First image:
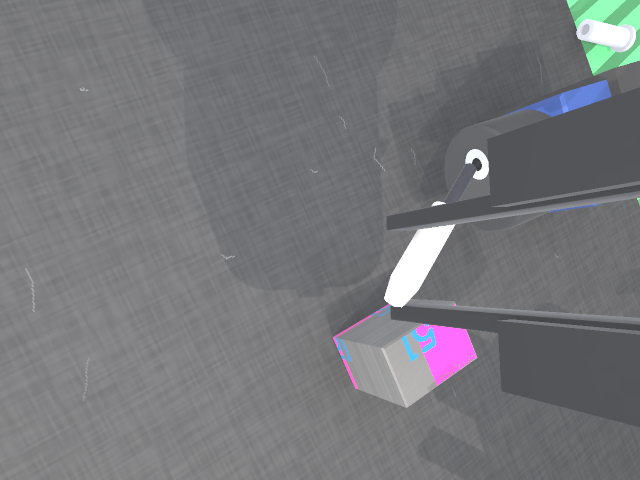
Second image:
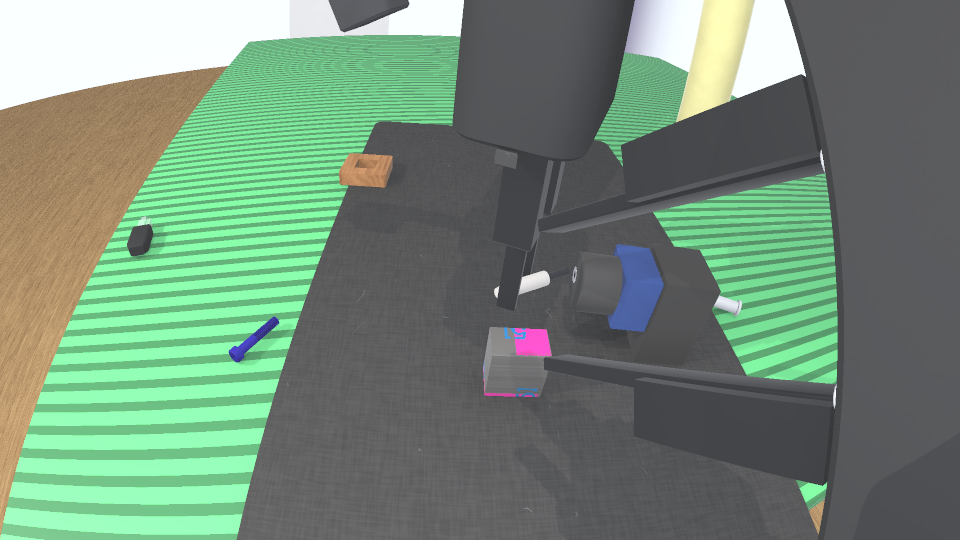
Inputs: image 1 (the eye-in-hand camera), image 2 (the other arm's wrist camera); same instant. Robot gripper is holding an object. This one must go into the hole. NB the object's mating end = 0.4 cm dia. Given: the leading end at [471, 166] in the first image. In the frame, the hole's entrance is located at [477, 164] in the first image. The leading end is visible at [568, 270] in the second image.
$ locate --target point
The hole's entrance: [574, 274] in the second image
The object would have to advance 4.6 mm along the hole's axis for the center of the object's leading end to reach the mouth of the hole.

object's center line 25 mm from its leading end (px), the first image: [435, 229]
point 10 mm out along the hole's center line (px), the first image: [453, 172]
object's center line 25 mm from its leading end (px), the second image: [535, 281]
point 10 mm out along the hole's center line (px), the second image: [558, 272]
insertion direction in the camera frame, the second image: [0.99, 0.12, 0.02]
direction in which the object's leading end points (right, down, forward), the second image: [0.85, -0.24, 0.47]
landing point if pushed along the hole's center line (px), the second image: [575, 271]
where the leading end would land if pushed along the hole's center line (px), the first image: [482, 162]
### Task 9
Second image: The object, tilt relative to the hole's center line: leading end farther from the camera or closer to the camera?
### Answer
farther
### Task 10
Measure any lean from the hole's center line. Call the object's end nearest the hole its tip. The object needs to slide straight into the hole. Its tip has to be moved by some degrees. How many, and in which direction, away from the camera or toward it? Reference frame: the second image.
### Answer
29 degrees, toward the camera.
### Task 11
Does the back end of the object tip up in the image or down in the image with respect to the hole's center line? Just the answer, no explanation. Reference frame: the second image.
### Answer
down
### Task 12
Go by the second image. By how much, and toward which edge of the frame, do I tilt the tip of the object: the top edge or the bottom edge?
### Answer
19° toward the bottom edge
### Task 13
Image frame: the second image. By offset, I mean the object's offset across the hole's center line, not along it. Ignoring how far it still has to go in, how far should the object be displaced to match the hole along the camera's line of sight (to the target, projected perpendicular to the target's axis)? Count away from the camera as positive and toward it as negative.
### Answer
+1 mm
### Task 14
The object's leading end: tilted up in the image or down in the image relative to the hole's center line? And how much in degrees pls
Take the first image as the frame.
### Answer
35 degrees up
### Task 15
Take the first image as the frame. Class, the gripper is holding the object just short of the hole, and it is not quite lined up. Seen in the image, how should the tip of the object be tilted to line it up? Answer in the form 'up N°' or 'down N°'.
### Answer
down 35°
